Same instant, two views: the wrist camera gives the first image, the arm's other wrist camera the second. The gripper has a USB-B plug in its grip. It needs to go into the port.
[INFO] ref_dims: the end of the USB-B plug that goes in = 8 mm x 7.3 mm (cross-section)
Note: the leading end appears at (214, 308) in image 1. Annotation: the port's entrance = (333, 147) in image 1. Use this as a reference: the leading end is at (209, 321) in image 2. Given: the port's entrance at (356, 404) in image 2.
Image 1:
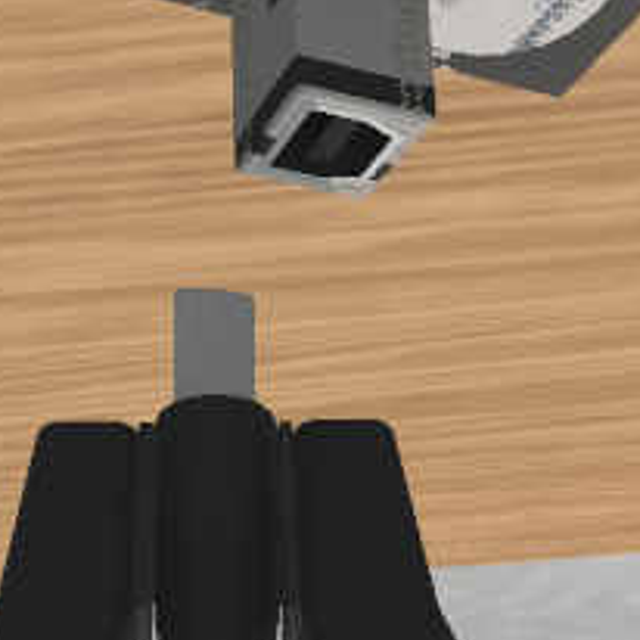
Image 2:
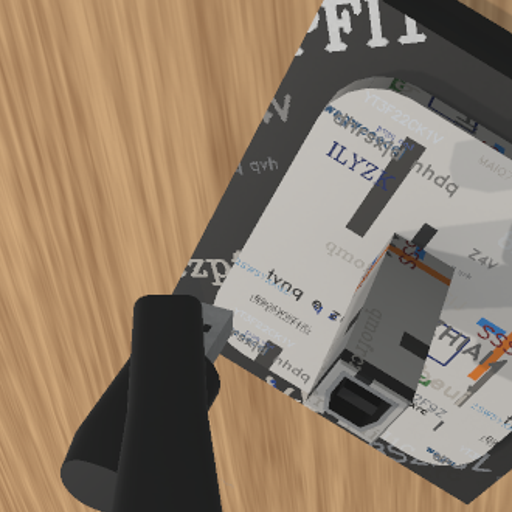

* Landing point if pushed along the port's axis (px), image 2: (212, 317)
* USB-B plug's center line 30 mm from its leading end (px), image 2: (122, 454)

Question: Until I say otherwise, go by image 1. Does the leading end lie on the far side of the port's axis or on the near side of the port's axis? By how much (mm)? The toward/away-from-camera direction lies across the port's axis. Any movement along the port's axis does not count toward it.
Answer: Far side, 24.1 mm

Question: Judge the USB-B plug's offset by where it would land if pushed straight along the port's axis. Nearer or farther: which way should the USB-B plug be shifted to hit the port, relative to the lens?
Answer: Nearer

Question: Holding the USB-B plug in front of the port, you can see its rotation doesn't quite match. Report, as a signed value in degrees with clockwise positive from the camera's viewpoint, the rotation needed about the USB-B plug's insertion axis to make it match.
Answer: +22 degrees

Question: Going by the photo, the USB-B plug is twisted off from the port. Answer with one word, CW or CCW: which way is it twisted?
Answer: CCW
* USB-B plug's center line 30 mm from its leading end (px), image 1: (216, 612)
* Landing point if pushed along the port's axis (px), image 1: (214, 297)
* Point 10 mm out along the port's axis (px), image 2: (339, 448)
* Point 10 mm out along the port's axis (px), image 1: (338, 254)

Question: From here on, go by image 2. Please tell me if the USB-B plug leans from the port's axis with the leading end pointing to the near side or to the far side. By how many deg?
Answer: 0°

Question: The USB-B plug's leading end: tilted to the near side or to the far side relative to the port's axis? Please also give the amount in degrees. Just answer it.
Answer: 0°
